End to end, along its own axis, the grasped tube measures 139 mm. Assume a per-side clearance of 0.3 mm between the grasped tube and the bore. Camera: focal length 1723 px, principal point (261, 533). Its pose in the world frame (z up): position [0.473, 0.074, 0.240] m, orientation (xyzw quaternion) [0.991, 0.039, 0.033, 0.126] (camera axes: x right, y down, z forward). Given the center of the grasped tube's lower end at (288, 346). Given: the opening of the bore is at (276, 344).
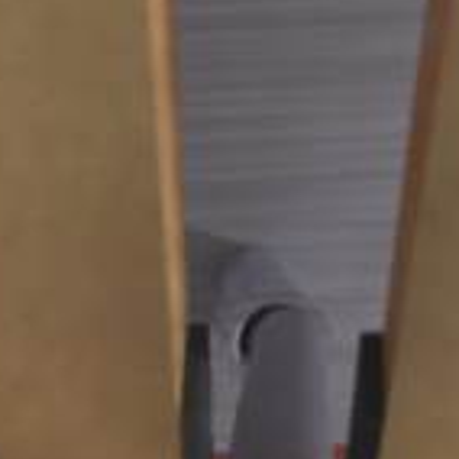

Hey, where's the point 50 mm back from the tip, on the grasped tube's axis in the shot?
(281, 449)

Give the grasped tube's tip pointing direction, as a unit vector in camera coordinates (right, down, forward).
[0.02, -0.26, 0.97]

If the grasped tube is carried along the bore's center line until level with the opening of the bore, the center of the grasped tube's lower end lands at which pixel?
(283, 336)

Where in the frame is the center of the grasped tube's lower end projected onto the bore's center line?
(281, 354)

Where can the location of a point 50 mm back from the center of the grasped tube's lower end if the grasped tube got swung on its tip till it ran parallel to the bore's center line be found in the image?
(336, 447)

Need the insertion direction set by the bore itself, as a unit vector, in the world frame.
[0.00, 0.00, -1.00]

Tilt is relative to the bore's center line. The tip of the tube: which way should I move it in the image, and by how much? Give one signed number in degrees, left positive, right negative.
4.6°

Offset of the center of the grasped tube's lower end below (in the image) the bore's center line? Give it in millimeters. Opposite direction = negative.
-1

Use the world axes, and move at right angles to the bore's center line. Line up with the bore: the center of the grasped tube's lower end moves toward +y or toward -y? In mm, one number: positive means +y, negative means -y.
-1

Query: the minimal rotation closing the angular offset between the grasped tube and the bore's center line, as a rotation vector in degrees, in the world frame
[-1, 5, 0]

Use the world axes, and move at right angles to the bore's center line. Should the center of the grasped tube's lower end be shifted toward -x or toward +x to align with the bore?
-x
